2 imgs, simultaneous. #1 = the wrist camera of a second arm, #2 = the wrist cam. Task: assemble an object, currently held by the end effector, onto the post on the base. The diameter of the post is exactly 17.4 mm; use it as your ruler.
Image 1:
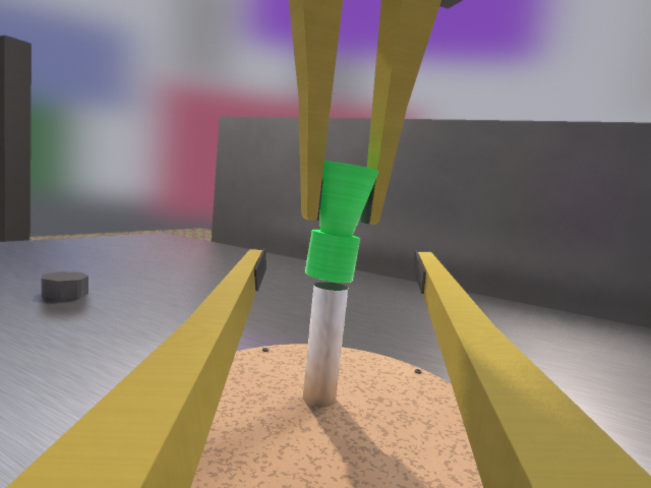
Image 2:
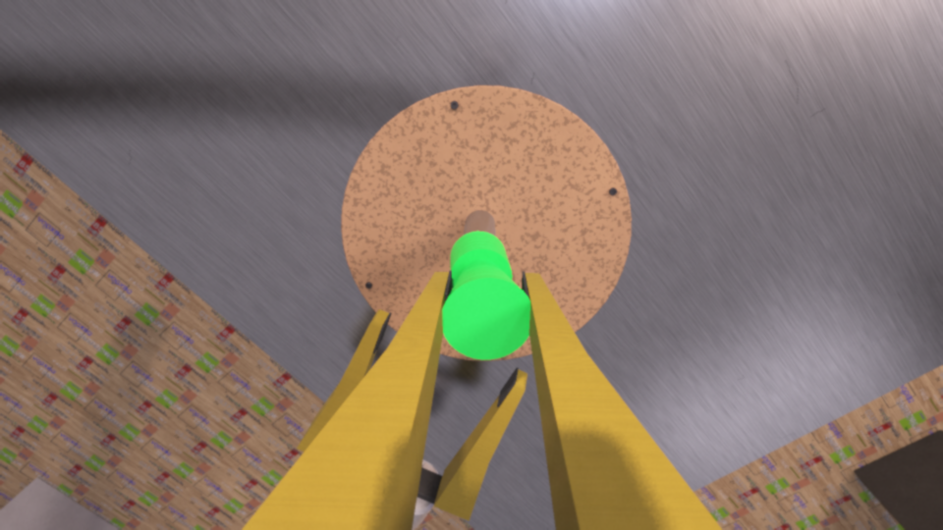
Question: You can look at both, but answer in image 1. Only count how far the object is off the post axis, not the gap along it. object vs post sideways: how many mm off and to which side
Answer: 1.7 mm, left

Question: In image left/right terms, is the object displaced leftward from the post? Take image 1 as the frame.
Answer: Yes

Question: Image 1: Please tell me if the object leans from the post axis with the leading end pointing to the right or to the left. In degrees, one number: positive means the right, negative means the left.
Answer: -4

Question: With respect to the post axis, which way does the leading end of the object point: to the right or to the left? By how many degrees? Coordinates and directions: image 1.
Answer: left, 4°

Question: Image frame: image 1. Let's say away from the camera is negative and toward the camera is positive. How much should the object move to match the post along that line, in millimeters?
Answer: +4.8 mm

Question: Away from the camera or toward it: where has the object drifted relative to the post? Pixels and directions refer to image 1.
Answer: Away from it

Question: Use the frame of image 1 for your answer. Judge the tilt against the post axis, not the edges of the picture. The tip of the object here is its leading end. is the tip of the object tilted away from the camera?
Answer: no

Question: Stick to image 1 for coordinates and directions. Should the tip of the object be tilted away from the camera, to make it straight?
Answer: Yes

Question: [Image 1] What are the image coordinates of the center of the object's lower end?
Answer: [328, 276]

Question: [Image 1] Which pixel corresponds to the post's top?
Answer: [331, 286]

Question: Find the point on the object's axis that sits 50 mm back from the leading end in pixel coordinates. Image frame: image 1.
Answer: [345, 179]

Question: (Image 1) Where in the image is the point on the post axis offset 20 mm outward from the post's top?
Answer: [335, 247]

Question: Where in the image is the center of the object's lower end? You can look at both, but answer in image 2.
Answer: [478, 257]

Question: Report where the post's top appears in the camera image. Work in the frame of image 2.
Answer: [477, 264]

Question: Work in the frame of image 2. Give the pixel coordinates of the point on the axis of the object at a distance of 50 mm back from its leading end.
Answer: [486, 310]

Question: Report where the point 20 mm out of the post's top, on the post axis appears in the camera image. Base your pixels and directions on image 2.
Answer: [476, 283]

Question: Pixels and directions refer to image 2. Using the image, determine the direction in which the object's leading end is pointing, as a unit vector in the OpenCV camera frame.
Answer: [-0.04, -0.38, 0.92]

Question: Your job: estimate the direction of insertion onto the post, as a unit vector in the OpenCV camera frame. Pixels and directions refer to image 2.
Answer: [0.04, -0.39, 0.92]

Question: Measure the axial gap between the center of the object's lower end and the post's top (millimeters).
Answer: 3.8 mm

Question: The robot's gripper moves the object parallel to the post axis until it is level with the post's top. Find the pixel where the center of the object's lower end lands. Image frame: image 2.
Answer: [478, 254]

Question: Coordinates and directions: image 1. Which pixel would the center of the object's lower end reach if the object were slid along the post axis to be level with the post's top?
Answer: [327, 283]
